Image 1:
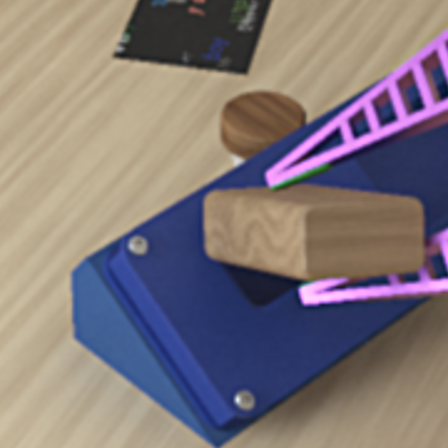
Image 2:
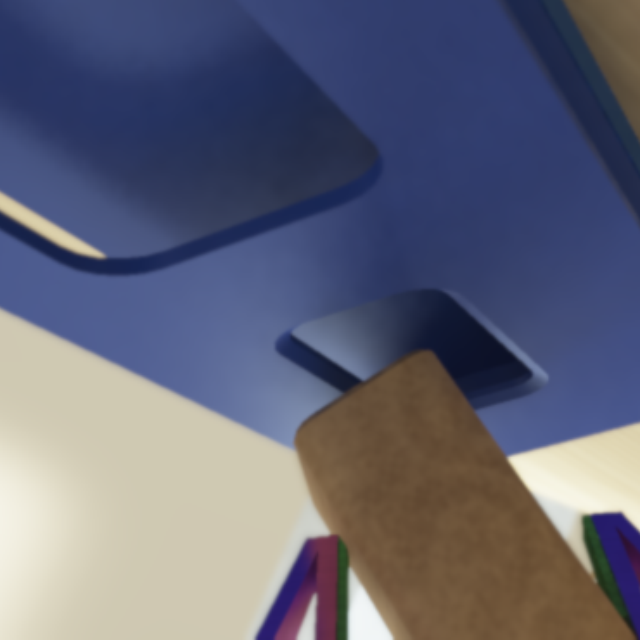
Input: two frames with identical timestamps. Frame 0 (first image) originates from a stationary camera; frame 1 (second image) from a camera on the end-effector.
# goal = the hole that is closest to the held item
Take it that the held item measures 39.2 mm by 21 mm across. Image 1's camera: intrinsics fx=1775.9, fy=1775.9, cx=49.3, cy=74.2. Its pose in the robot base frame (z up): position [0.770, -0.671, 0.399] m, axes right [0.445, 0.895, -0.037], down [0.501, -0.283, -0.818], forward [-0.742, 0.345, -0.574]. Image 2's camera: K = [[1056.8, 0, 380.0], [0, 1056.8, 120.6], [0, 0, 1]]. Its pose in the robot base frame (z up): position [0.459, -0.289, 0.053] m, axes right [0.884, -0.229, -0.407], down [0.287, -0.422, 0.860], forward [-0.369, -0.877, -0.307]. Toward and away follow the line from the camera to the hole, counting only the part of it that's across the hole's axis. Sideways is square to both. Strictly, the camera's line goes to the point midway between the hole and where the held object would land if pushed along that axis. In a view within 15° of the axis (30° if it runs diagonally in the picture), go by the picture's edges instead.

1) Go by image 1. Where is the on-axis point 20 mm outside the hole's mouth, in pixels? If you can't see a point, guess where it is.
x=313, y=227

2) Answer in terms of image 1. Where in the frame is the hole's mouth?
x=283, y=251

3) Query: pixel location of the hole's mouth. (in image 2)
x=421, y=365

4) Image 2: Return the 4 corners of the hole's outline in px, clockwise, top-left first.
x=276, y=340, x=435, y=289, x=543, y=386, x=410, y=423

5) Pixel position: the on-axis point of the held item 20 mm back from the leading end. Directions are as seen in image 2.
x=447, y=555

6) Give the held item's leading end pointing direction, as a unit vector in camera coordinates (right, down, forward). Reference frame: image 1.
[-0.35, 0.00, 0.94]

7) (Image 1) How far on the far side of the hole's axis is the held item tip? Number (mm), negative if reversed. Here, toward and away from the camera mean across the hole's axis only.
-2.7

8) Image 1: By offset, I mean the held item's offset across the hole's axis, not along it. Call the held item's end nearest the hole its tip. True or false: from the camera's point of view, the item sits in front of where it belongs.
True

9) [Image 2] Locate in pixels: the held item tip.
x=365, y=428

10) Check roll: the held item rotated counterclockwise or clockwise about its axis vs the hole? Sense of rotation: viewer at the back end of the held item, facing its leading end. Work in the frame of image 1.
clockwise

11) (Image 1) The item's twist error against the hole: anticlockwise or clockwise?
The twist error is clockwise.

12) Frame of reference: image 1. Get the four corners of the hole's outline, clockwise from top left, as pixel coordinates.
x=217, y=251, x=307, y=194, x=347, y=251, x=258, y=310

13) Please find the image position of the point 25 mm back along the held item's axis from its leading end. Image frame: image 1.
x=300, y=228

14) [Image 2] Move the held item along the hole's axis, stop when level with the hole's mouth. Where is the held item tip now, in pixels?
x=361, y=394

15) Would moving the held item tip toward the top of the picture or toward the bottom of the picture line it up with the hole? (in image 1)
down

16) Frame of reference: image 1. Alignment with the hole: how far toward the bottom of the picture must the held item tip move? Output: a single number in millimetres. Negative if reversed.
11.5

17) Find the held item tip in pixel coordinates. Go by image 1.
x=260, y=221

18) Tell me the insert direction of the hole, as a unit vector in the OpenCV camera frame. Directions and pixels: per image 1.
[-0.33, 0.44, 0.83]

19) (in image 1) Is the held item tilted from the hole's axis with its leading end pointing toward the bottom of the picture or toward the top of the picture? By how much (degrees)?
21° up

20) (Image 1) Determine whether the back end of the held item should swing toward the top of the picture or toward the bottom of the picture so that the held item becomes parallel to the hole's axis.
up

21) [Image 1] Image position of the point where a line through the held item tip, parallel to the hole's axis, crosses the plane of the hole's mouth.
x=253, y=227

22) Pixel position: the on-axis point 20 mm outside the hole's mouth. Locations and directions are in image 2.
x=442, y=515

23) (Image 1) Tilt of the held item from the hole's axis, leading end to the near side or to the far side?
far side

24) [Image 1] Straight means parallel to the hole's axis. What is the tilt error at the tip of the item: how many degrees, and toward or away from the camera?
16° away from the camera
